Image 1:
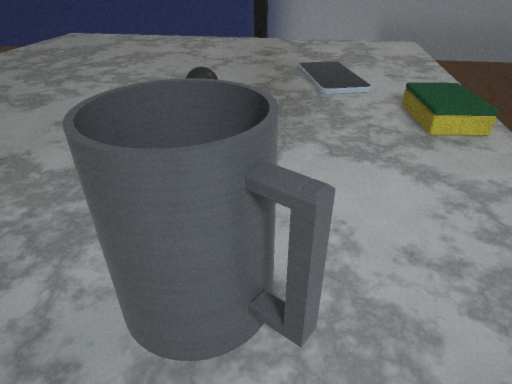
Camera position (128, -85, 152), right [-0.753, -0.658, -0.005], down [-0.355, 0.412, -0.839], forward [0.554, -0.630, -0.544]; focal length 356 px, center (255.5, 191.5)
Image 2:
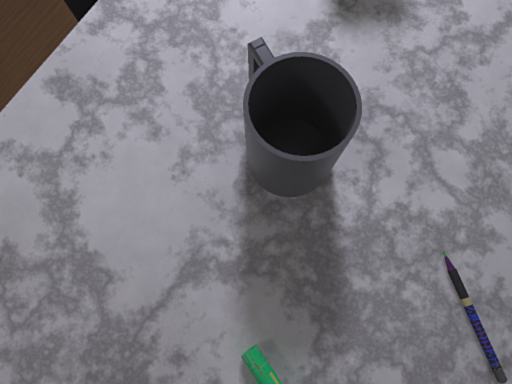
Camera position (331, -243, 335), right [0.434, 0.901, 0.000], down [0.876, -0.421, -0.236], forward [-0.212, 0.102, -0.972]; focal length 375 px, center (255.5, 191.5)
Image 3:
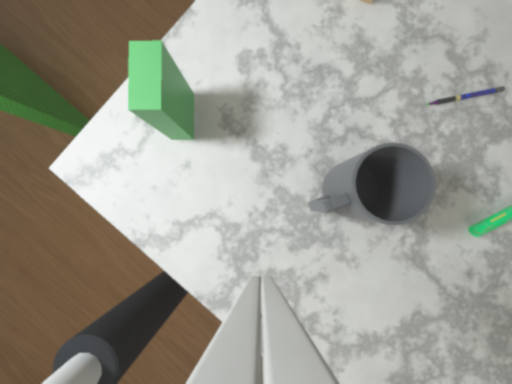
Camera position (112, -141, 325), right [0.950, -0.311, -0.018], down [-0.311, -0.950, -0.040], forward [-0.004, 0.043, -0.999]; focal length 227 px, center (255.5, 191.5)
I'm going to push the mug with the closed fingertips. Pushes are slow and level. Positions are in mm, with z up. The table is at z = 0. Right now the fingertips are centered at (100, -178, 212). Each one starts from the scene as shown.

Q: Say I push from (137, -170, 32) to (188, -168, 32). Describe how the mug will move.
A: It slides along with almost no turn.

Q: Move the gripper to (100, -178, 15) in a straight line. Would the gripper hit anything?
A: No.

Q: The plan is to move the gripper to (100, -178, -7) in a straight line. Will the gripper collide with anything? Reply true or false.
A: true
